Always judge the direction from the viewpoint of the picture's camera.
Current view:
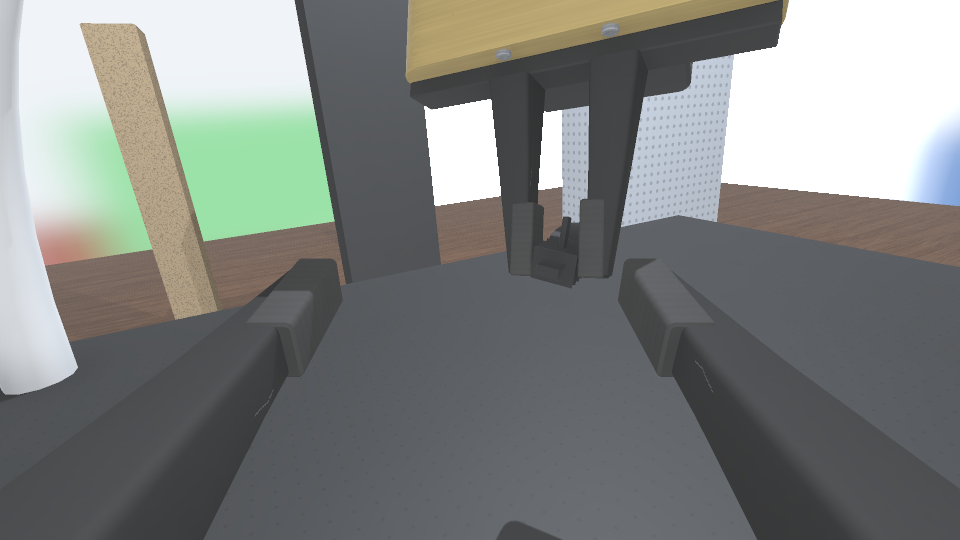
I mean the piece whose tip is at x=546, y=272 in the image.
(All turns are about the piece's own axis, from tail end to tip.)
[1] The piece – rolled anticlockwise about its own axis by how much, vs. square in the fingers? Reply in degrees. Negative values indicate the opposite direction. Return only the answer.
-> -13
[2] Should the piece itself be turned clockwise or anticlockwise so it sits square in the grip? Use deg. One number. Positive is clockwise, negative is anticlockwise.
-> -13
